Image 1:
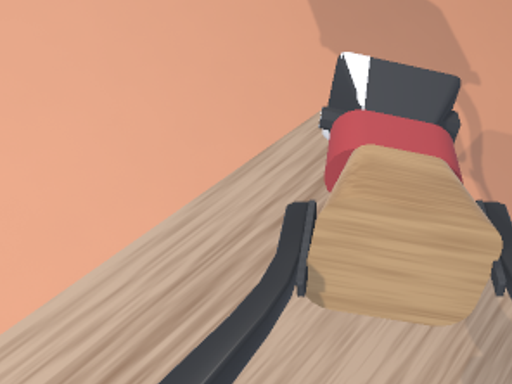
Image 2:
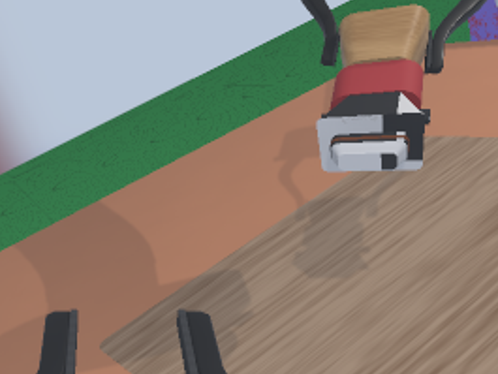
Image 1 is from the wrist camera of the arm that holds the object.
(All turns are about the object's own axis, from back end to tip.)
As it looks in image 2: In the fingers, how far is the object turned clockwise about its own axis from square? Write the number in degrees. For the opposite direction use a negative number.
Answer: -13
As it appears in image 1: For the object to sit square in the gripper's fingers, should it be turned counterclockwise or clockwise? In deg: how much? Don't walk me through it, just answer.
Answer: Counterclockwise, 13°
